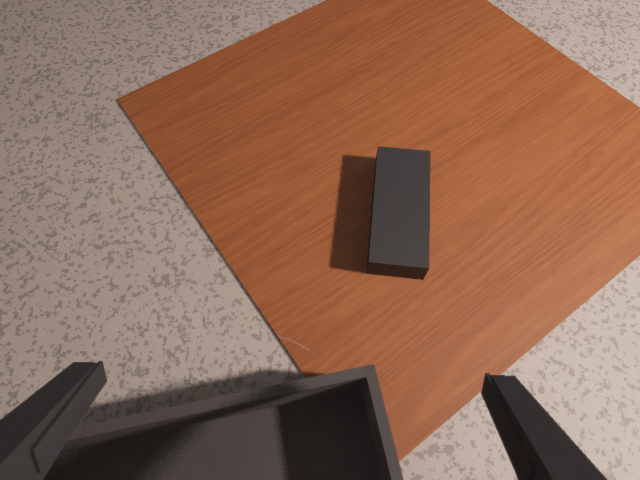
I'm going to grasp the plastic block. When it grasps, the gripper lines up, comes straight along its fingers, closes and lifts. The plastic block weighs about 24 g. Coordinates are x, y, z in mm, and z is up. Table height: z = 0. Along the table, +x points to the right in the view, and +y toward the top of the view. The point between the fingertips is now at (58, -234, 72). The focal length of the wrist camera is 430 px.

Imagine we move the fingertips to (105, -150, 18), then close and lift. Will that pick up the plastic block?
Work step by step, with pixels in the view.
Open fingertips: (293, 212) and (516, 217)
Their height above the table: 18 mm
Way in: clear.
Between the pads: nothing. They close 2 mm to the side of it.
Answer: No.

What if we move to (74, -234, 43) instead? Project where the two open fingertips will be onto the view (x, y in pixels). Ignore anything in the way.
(193, 386) and (503, 396)

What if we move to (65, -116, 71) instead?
(191, 76) and (451, 79)

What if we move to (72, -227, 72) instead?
(162, 346) and (531, 358)

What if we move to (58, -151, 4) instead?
(202, 228) and (410, 233)

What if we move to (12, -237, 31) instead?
(30, 400) and (319, 410)

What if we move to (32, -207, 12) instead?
(123, 334) and (366, 341)

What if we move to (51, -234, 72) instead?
(81, 371) and (457, 383)
